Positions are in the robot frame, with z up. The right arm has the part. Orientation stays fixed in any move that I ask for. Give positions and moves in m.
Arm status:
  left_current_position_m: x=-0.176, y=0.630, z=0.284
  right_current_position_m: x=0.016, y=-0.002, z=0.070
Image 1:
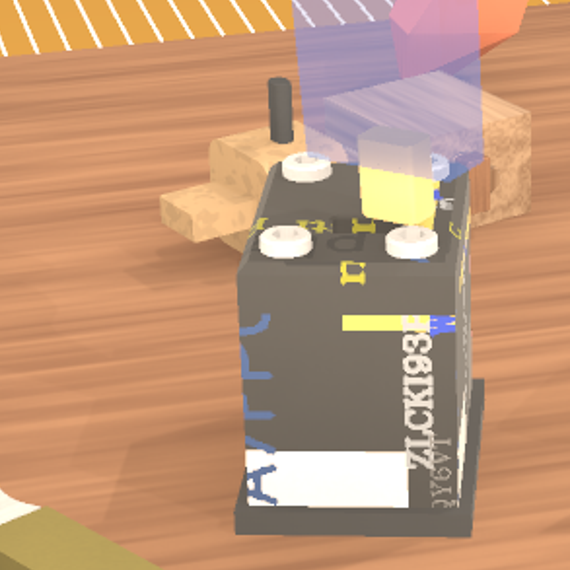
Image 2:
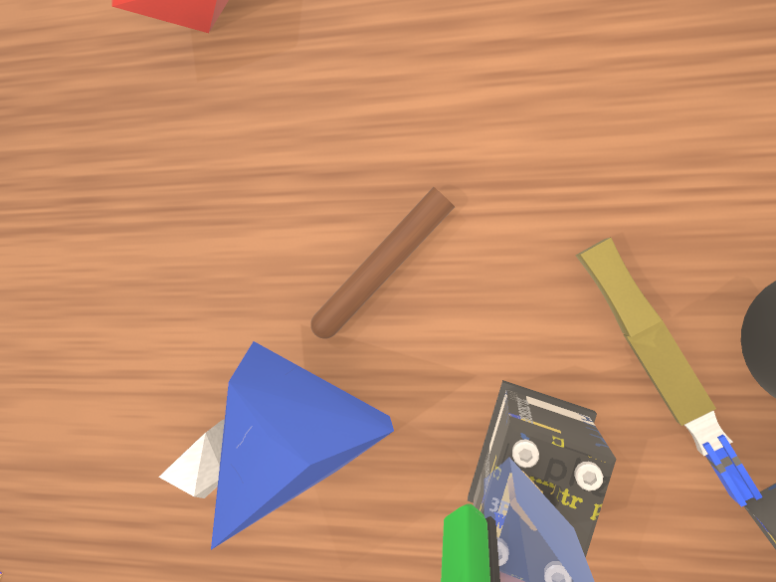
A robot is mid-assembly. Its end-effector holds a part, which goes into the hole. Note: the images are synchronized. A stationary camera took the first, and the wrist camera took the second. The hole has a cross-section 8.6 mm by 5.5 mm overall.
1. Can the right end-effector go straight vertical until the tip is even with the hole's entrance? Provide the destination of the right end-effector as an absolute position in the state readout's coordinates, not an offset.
x=0.016, y=-0.002, z=0.069
